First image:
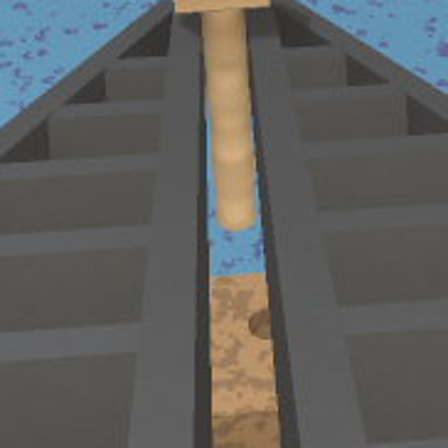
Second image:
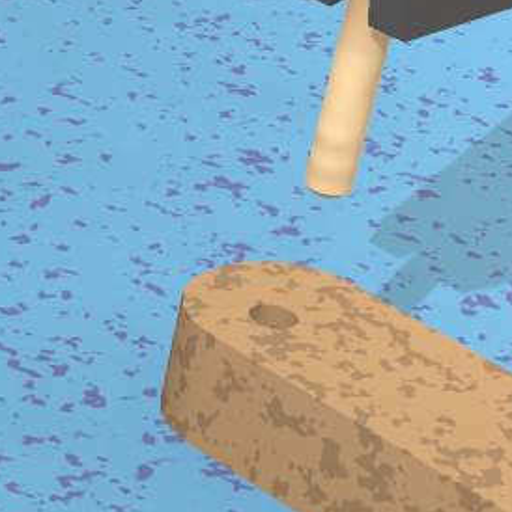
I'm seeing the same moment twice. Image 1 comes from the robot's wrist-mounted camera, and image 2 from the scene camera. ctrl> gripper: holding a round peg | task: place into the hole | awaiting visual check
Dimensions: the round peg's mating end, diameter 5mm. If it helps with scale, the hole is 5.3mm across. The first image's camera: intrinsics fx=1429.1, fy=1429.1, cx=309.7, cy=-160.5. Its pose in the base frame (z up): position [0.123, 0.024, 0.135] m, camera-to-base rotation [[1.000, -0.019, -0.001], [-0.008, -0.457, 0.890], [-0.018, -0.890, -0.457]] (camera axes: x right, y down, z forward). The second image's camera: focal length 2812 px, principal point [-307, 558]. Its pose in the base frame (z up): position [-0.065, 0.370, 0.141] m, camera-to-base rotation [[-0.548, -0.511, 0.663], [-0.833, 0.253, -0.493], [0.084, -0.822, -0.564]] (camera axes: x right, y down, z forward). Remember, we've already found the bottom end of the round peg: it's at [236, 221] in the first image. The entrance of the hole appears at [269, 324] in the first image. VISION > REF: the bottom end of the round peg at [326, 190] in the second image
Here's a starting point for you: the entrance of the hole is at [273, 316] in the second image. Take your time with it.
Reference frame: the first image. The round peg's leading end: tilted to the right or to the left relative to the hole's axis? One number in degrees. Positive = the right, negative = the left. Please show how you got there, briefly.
Leading end at [236, 221]
30 mm back along its center line: [223, 20]
If it were straight, that would be at [226, 19]
The difference has a component of 2.8 px to the left
At about 8.79 px/mm, that's 2.8 / 8.79 = 0.3 mm
Its upper end leans asin(0.3 / 30) = 1° that way, so its leading end points to the right
Final answer: 1
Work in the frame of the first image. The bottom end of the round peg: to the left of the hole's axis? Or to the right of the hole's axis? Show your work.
Leading end at [236, 221], hole at [269, 324]
Gap along the axis ≈ 17.0 mm
Pushed straight in, it lands at [242, 322]
Its miss has a component of 26.7 px to the left
Scale that way ≈ 7.77 px/mm
Offset = 26.7 / 7.77 = 3.4 mm
Final answer: Left
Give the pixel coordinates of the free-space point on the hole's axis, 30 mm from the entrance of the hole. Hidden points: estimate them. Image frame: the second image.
[332, 62]
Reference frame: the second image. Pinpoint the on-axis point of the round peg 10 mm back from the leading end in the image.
[348, 103]
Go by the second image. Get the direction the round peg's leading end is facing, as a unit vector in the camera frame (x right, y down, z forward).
[-0.09, 0.82, 0.57]
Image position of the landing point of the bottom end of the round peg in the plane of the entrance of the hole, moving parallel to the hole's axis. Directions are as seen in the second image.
[293, 331]
